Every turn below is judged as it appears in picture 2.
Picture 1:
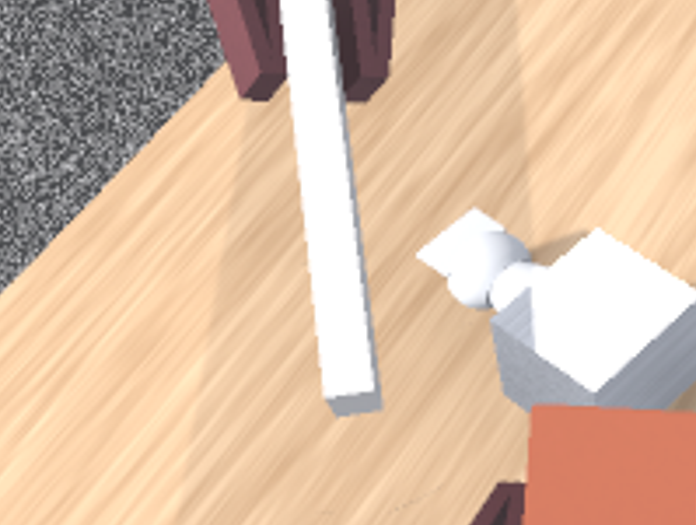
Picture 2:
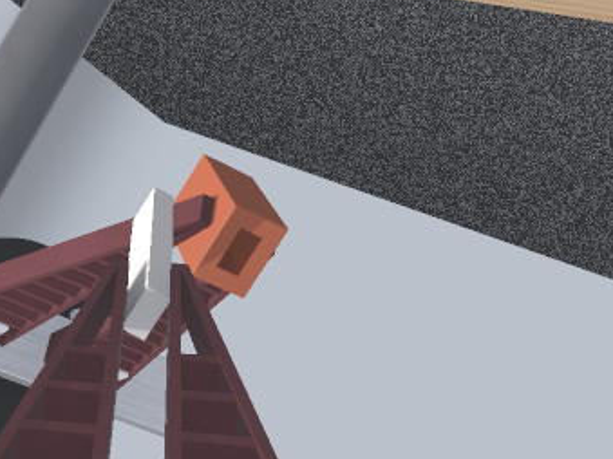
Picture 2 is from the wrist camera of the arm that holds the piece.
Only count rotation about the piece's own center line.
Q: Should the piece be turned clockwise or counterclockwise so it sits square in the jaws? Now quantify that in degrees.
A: counterclockwise, 26.5°
